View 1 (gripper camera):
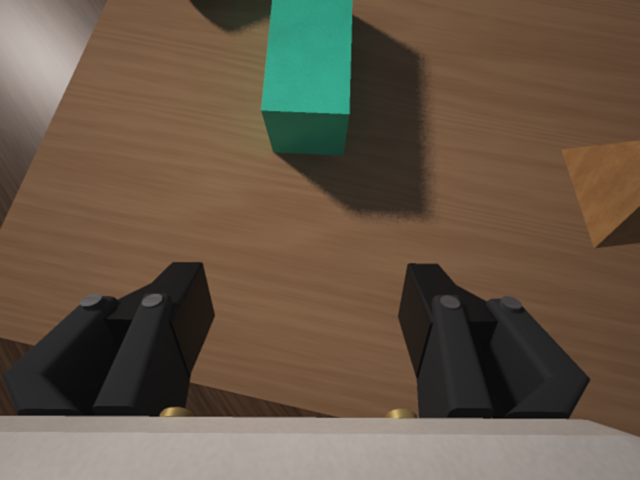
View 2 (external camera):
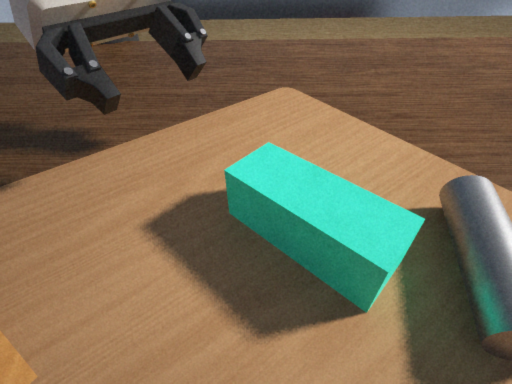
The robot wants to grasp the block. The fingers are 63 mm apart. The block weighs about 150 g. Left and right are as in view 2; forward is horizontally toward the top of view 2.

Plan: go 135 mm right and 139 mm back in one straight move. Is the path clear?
Yes
